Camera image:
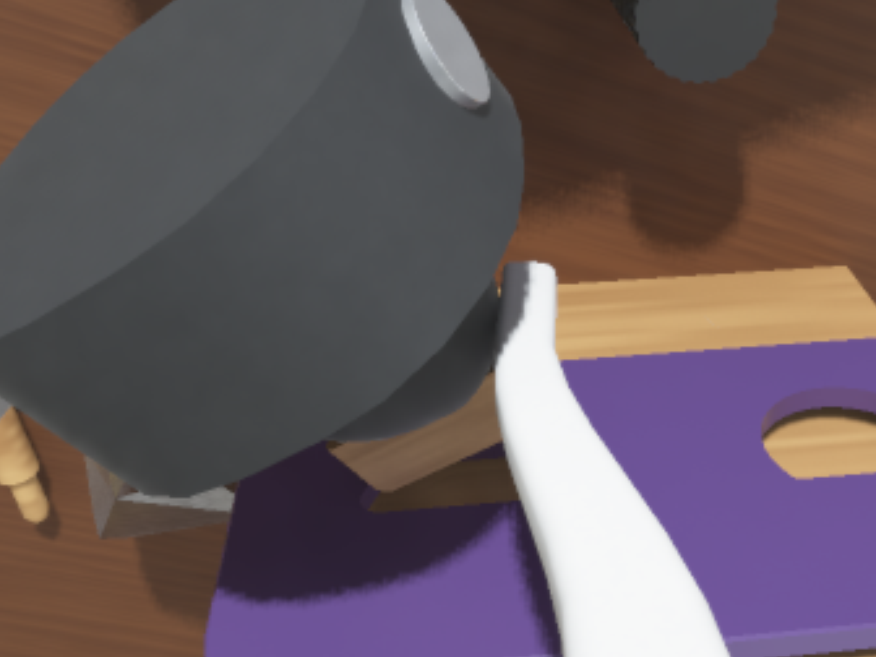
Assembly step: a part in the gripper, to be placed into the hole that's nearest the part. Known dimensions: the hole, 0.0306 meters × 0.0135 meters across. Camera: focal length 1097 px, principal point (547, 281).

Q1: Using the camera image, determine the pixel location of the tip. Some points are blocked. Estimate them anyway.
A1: (474, 422)
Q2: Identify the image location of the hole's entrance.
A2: (477, 470)
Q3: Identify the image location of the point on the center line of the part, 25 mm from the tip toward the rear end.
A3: (340, 294)
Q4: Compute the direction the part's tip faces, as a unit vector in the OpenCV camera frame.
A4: [0.53, 0.62, 0.58]
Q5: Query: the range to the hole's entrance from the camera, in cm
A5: 14.8 cm
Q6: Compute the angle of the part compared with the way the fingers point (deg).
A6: 78
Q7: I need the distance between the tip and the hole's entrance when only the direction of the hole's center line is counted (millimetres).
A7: 14
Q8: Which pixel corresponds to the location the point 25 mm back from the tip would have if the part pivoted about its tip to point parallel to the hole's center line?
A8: (463, 234)
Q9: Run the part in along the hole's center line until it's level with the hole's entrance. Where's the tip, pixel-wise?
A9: (479, 515)
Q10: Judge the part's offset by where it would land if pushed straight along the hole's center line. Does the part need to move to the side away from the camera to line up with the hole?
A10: Yes
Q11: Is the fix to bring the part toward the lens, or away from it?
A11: Away from the lens, 9 mm.
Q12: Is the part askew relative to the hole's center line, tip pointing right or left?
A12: Right
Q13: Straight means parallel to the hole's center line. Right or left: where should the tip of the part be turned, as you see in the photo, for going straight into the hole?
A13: left
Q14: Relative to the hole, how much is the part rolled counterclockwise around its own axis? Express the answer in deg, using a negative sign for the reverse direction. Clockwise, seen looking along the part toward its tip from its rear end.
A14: -7
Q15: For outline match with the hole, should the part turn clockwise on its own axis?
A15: No
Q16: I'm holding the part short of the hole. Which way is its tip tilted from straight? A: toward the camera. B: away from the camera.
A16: B
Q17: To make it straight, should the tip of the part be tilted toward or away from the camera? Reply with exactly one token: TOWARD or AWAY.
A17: TOWARD
